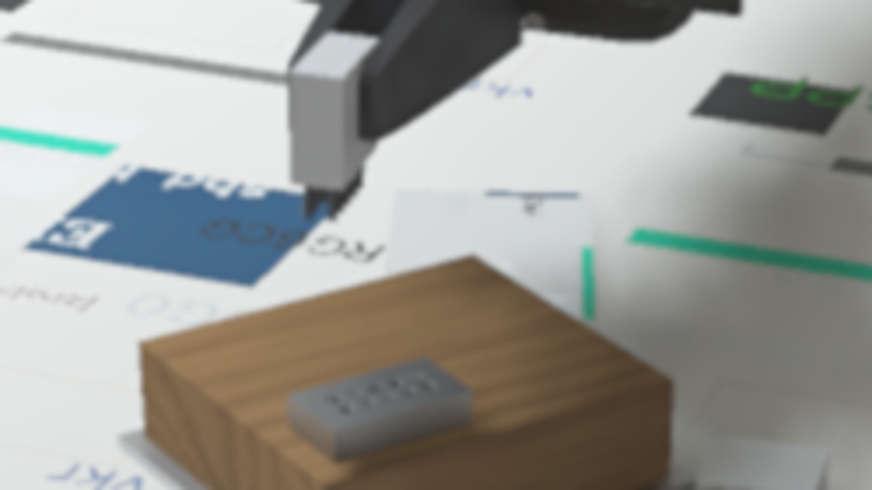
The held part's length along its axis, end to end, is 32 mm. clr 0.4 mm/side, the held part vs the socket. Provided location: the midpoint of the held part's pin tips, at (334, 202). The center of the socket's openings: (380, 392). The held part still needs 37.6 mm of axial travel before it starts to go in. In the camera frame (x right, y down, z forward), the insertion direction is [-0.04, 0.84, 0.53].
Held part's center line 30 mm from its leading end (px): (334, 63)
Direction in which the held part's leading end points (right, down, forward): [-0.07, 0.86, 0.50]
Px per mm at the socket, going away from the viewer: 2.1
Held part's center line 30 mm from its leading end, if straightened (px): (330, 65)
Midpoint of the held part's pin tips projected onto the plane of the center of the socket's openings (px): (339, 364)
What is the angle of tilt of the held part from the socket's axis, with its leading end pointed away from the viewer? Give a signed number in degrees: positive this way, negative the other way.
-2
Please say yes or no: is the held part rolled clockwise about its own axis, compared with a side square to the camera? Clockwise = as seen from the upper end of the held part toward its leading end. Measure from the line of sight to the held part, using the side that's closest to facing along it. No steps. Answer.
Yes
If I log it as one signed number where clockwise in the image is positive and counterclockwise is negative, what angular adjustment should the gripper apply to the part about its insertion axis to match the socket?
42°
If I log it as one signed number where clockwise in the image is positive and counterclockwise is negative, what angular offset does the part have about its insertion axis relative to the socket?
-42°
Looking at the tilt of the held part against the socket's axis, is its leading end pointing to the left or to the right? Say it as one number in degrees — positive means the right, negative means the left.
-2
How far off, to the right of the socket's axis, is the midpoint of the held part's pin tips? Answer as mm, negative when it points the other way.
-8.6
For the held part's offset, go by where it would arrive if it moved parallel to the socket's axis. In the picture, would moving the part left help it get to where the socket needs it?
No
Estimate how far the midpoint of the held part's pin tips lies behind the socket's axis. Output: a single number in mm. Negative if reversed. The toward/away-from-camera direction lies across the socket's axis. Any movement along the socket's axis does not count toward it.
+13.7
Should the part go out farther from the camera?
No
